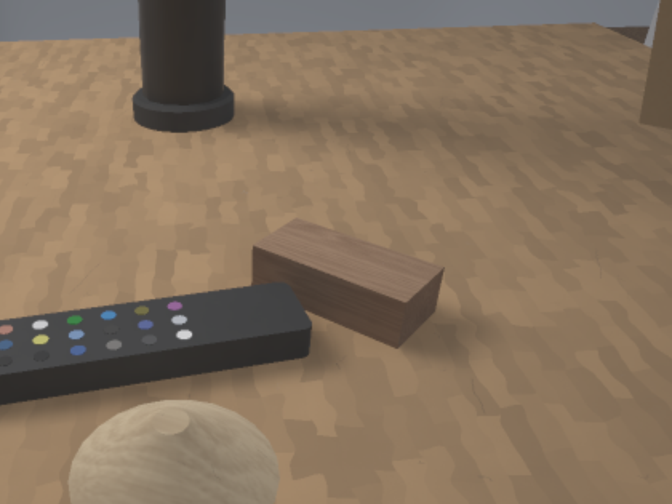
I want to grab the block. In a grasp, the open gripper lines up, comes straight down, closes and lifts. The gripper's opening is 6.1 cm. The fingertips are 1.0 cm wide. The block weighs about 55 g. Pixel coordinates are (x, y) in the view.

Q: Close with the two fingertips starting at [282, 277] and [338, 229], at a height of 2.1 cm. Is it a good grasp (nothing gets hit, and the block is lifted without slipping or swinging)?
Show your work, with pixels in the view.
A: Way in: clear.
The fingers overlap it by 0.5 cm from their tips.
Width at the pads: 4.0 cm
Once gripped, the pads press on it about 5° from head-on.
Weight: about 55 g
Center of mass: [342, 278], 2.0 cm horizontally from the middle of where it's gripped
The pads can hold that.
Answer: Yes
